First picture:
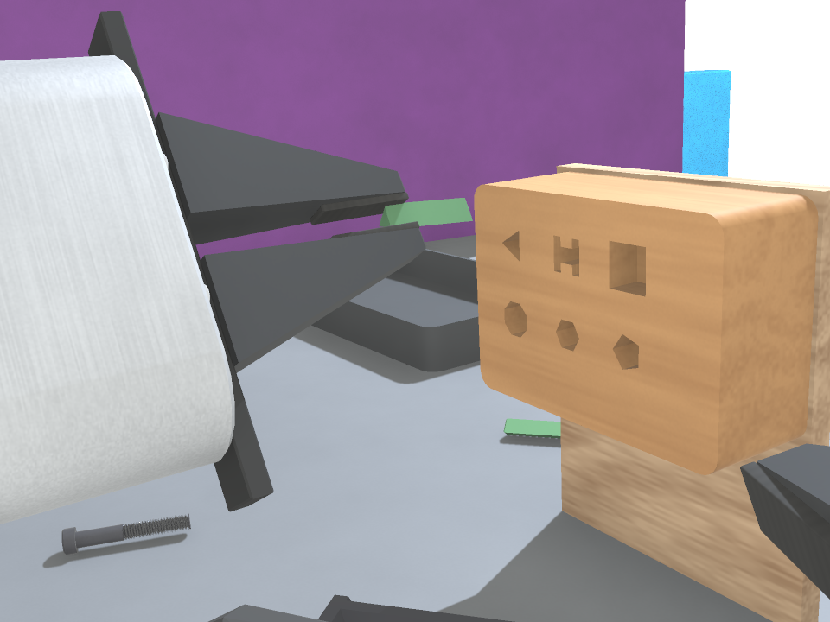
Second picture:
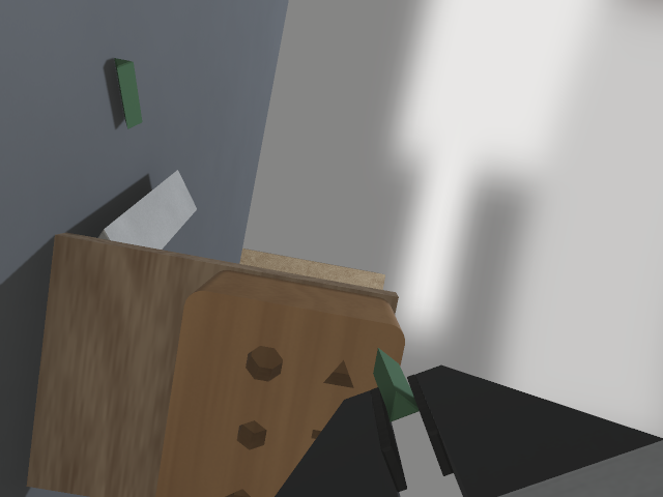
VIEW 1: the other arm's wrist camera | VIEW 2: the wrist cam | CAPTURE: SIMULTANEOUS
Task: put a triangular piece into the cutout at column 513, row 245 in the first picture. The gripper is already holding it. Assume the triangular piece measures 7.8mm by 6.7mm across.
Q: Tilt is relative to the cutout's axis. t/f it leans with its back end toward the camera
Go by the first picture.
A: true
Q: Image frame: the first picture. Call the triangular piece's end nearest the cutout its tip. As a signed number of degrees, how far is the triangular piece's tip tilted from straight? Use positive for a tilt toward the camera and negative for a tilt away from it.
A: -2°
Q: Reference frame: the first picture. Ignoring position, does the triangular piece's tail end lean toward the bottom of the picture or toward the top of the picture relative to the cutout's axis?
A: up
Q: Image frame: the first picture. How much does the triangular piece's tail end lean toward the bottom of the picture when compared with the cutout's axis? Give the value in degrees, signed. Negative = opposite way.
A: -3
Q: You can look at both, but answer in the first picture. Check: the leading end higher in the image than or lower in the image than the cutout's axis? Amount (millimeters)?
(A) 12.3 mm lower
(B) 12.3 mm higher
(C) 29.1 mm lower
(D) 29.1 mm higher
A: B
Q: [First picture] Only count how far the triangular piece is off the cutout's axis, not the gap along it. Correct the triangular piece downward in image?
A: Yes
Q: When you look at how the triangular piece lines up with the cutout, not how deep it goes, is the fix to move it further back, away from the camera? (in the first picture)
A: No
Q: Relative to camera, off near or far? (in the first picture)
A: Far
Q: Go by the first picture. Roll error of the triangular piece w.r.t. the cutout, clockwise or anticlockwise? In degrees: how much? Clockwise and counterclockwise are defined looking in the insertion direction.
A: anticlockwise, 31 degrees
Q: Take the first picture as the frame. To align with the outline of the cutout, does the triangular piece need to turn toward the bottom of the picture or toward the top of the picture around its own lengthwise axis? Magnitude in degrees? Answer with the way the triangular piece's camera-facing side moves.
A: down, 31 degrees
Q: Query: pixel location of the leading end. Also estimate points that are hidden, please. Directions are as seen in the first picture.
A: [466, 212]
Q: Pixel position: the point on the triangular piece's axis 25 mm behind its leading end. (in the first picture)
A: [397, 218]
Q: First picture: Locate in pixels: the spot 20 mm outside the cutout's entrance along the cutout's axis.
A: [459, 255]
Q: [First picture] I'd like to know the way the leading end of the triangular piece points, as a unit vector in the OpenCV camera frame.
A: [0.83, -0.13, 0.55]
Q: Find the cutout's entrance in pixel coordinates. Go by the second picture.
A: [340, 377]
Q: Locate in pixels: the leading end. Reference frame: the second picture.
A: [383, 360]
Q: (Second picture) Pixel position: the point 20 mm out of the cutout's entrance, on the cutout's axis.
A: [341, 405]
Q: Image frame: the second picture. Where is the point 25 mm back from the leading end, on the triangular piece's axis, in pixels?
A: [399, 400]
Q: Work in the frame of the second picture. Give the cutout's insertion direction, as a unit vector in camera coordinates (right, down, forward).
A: [-0.01, -0.14, 0.99]
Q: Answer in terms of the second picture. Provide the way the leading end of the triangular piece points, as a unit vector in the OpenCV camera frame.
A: [-0.07, -0.17, 0.98]
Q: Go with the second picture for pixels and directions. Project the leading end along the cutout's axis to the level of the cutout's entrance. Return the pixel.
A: [379, 349]
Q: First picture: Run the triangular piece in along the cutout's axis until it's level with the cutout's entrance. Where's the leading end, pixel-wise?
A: [490, 208]
